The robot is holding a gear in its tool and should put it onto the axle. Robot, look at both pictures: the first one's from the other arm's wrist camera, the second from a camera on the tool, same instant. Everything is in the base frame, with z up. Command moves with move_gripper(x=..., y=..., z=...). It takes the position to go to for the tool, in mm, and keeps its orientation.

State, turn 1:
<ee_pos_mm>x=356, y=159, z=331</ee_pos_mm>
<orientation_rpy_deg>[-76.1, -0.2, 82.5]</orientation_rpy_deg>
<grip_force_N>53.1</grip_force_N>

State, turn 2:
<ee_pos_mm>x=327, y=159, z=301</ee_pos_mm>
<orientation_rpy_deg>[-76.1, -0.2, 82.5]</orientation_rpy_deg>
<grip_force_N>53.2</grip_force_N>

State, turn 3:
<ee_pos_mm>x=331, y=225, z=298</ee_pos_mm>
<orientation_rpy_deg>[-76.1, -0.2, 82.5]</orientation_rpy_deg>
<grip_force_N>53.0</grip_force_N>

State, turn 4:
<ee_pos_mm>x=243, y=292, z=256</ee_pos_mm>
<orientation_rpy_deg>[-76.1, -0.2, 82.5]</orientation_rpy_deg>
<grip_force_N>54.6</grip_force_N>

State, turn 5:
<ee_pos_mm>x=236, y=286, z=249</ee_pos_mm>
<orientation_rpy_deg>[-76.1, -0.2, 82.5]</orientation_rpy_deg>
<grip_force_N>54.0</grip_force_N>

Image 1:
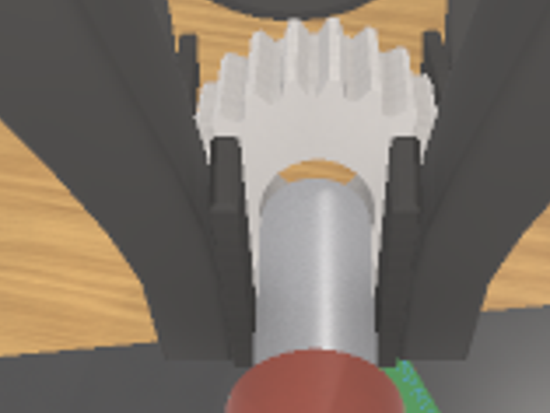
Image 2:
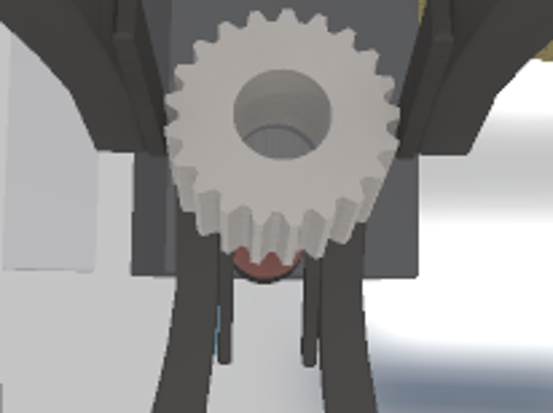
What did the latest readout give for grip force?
54.0 N
